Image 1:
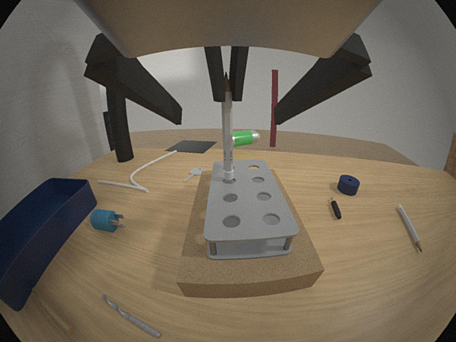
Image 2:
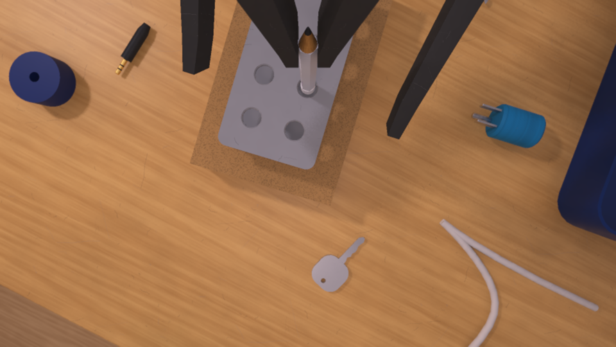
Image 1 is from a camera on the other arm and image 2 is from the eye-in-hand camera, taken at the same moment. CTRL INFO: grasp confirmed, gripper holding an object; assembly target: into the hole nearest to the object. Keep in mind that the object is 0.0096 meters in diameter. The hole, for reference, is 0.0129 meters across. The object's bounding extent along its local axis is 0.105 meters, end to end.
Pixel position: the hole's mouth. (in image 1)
[229, 180]

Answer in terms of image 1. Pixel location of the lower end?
[228, 178]

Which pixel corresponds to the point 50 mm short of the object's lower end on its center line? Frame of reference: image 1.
[227, 131]

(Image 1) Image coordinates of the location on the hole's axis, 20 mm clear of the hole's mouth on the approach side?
[228, 162]

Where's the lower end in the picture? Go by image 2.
[307, 87]

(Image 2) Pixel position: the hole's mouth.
[307, 87]

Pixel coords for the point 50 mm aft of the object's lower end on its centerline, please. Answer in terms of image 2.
[307, 67]

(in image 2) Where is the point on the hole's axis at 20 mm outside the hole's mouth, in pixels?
[307, 80]

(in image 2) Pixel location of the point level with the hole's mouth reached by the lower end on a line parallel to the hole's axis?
[307, 88]

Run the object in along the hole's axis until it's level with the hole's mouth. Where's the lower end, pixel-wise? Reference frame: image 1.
[228, 180]
